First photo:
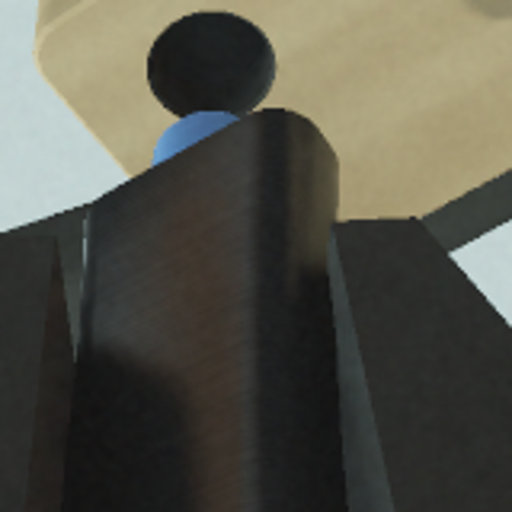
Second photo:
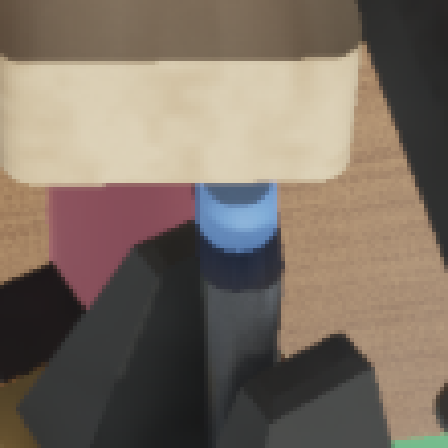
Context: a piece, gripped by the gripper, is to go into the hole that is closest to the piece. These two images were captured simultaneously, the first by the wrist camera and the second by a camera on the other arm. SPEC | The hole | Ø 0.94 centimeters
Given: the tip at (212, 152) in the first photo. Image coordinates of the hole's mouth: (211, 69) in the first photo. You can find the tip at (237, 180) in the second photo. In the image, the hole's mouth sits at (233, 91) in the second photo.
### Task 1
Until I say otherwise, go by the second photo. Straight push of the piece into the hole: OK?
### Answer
Not yet. Swing the piece's back end 2 deg to the left and 3 deg away from the viewer, pivoting on its tip. Move the piece 0.8 mm to the left. Then push it straight in.
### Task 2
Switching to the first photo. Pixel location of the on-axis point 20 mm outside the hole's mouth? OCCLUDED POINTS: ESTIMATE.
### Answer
(223, 217)
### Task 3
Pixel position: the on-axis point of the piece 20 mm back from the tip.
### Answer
(204, 332)
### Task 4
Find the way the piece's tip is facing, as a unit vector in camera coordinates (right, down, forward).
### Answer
[0.02, -0.64, 0.77]
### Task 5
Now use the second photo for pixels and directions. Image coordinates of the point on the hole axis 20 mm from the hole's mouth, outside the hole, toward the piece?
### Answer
(227, 224)
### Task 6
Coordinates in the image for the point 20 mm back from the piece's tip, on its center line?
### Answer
(238, 309)
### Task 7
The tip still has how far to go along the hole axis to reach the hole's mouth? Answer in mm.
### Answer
12.9 mm
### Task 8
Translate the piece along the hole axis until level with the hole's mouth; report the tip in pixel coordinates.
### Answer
(241, 91)
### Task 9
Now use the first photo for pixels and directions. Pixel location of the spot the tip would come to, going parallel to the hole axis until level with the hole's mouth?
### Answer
(205, 61)
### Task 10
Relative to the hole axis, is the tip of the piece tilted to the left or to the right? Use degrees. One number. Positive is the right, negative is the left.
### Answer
4
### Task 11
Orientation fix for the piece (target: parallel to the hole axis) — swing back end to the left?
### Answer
no
